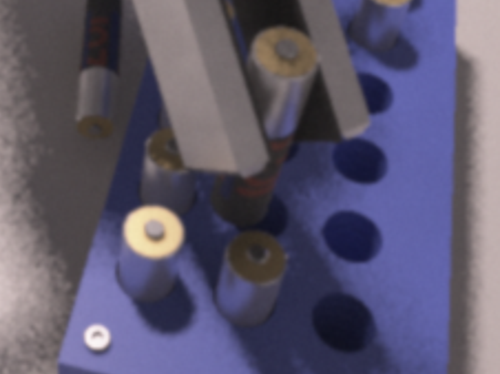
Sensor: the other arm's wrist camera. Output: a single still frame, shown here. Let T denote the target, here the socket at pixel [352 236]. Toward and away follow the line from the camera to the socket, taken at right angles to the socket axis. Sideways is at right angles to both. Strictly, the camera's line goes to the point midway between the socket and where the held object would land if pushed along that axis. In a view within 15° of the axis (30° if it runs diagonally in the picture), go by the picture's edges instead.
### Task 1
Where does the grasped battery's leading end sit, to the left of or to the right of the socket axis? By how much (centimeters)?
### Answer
2.18 cm left
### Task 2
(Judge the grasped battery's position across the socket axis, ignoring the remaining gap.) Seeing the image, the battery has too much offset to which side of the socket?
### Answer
The left
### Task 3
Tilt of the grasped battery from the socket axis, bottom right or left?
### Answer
Left
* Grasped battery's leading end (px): [238, 202]
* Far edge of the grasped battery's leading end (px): [246, 181]
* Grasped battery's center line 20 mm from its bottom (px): [257, 141]
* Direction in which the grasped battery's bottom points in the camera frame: [-0.09, 0.67, 0.74]
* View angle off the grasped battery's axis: 33°
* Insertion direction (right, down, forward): [-0.07, 0.69, 0.72]
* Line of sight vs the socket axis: 34°
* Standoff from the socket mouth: 0.89 cm
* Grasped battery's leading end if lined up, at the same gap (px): [363, 211]
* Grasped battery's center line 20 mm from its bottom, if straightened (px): [255, 138]
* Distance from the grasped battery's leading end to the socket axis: 2.32 cm
